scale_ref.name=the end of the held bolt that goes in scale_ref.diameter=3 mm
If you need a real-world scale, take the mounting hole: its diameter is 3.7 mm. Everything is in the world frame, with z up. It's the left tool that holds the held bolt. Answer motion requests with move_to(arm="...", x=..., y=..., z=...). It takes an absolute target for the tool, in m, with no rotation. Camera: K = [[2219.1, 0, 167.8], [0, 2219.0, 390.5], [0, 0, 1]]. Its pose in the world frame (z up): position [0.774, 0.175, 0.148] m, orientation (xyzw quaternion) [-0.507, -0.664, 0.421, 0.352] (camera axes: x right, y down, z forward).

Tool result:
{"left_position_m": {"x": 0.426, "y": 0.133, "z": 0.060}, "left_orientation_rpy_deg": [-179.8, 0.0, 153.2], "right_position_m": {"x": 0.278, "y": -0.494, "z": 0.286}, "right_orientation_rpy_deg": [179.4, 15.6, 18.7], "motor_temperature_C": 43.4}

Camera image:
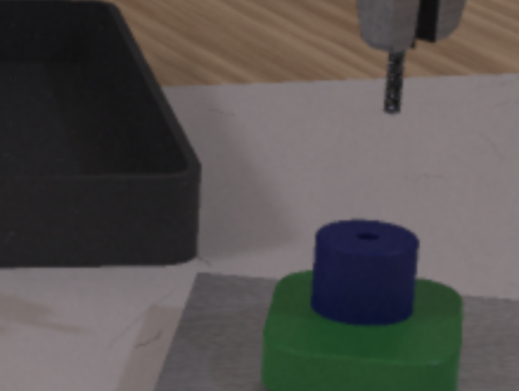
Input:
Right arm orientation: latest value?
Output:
[179.4, 15.6, 18.7]

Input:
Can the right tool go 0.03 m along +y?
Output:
move_to(arm="right", x=0.278, y=-0.464, z=0.286)

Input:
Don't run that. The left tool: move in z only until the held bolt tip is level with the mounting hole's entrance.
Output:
move_to(arm="left", x=0.426, y=0.133, z=0.041)
